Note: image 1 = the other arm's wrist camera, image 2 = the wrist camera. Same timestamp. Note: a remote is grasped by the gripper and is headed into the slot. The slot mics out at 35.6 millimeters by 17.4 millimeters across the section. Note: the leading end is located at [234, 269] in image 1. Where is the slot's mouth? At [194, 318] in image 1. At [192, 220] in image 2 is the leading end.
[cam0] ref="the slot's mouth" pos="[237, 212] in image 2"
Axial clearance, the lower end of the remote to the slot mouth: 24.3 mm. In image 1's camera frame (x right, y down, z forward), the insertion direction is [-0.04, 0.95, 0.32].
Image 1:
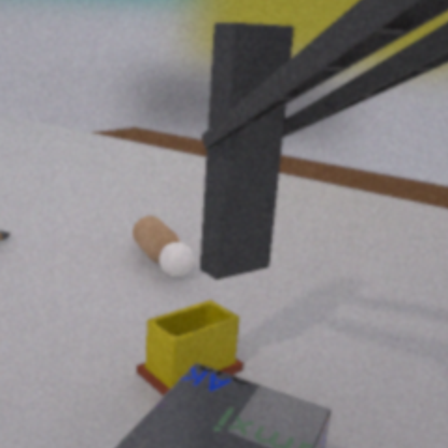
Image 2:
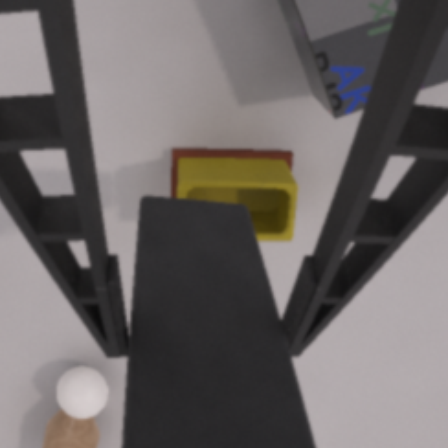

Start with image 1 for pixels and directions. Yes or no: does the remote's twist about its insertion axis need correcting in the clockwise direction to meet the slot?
No

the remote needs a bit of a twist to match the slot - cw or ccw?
ccw

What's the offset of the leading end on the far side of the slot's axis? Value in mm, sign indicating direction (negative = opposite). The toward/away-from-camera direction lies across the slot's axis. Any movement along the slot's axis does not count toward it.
5.8

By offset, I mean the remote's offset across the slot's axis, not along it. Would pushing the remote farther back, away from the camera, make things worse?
Yes

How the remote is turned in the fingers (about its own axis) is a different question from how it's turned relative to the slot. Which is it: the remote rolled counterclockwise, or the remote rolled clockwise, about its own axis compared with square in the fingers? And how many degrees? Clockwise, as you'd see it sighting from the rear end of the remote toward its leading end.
Clockwise, 6°

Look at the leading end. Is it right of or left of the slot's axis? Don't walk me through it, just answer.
Right

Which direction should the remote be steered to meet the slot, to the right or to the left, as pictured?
It should be steered to the left.

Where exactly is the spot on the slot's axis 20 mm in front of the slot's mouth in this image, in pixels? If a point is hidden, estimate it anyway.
[196, 279]

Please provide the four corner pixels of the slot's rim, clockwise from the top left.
[152, 320], [210, 301], [234, 315], [175, 336]

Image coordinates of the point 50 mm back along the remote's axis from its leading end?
[243, 163]

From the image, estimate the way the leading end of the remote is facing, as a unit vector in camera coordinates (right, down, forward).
[-0.04, 0.95, 0.32]

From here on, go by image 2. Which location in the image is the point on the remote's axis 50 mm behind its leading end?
[201, 307]

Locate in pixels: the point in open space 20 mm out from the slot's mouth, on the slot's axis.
[243, 236]

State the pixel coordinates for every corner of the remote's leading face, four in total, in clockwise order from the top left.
[142, 196], [245, 205], [239, 243], [139, 234]

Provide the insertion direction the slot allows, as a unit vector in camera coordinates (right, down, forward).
[-0.04, -0.58, 0.81]

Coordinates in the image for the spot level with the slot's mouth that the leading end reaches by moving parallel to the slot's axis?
[189, 191]

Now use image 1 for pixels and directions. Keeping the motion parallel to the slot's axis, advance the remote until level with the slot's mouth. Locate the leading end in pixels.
[230, 315]

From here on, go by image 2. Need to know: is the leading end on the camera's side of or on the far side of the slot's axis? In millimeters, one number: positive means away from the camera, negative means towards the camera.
-10.5
